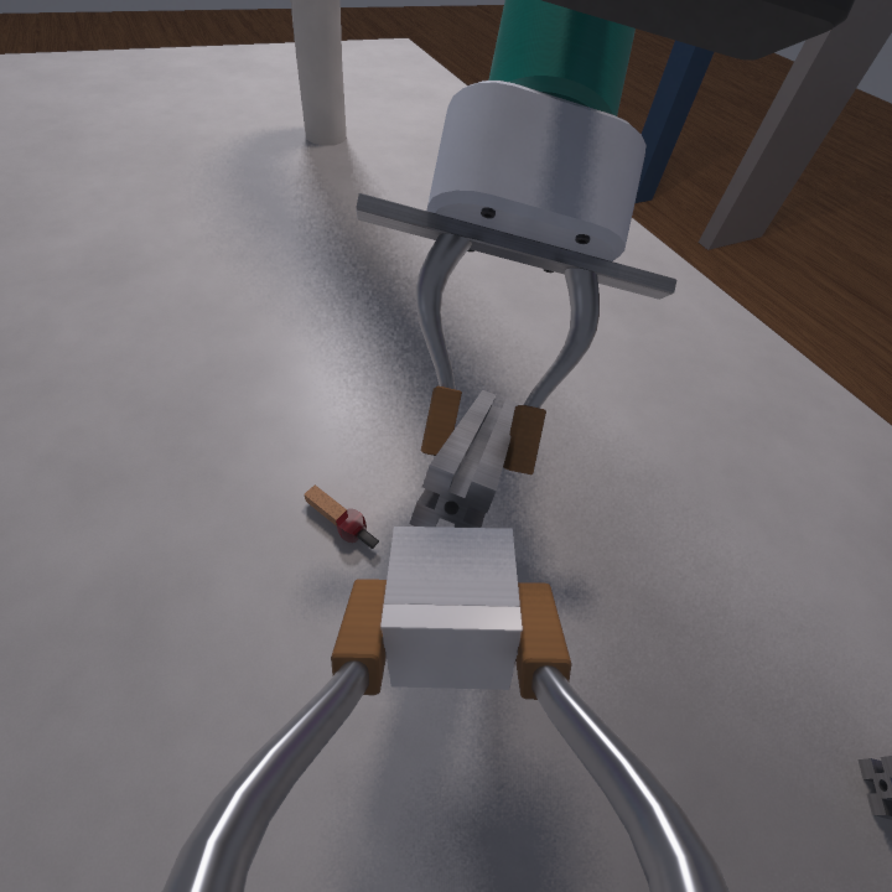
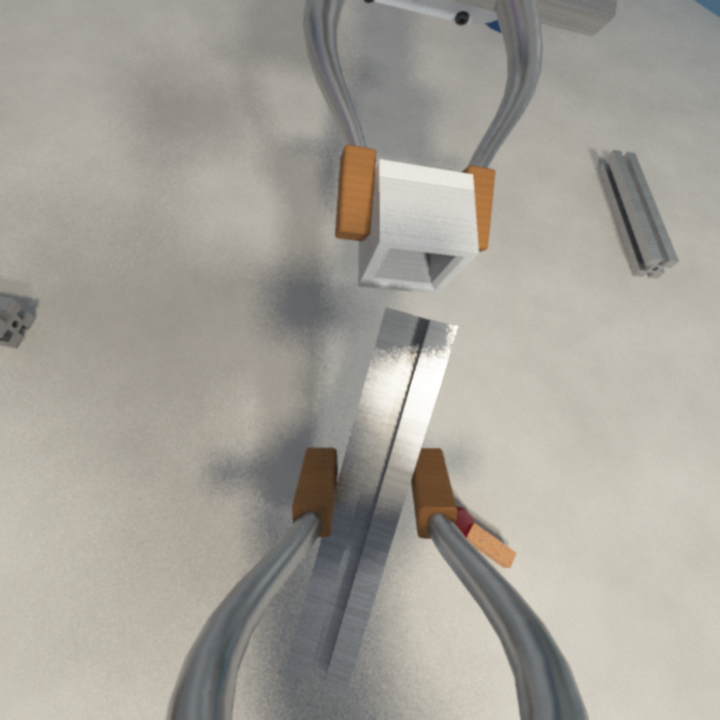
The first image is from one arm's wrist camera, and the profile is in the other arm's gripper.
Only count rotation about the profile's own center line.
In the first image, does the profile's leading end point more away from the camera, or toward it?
toward
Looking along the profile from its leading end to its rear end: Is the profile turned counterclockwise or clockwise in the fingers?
clockwise
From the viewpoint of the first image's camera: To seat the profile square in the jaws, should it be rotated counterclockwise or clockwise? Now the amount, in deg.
counterclockwise, 5 degrees
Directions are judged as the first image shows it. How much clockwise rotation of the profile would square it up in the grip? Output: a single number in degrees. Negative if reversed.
-5
